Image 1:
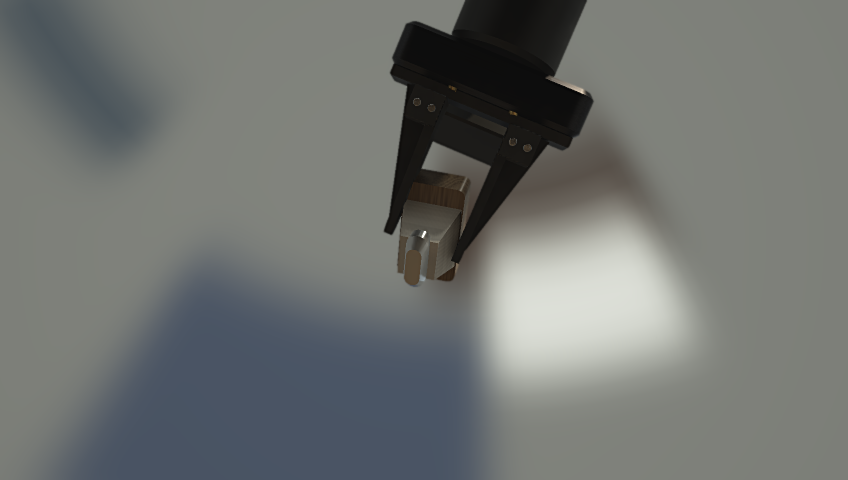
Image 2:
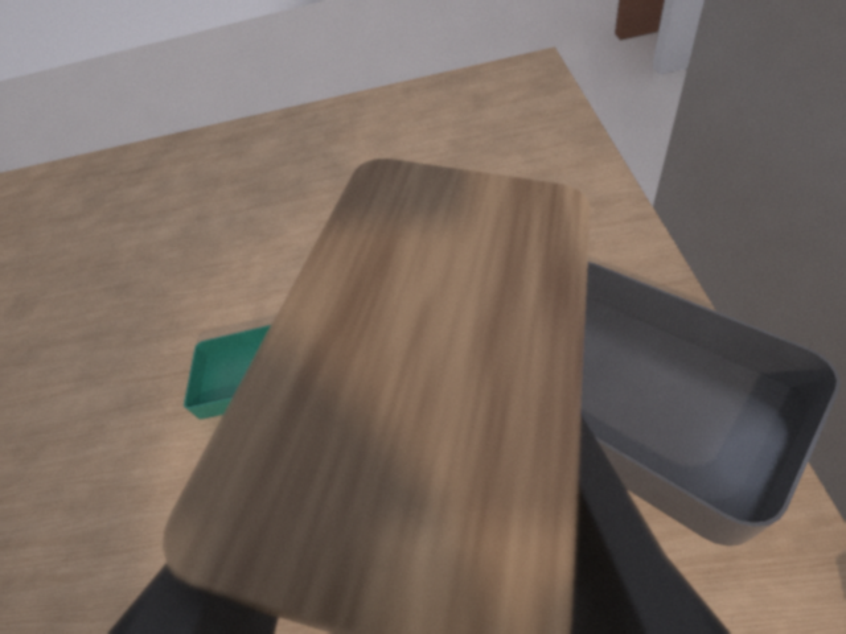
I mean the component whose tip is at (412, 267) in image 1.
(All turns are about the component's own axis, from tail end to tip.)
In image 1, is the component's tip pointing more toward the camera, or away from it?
Toward
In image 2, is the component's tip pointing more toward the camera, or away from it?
Away
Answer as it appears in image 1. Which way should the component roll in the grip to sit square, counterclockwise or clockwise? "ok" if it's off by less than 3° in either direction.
Clockwise
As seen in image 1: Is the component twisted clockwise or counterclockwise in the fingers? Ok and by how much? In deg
Counterclockwise, 13.7°
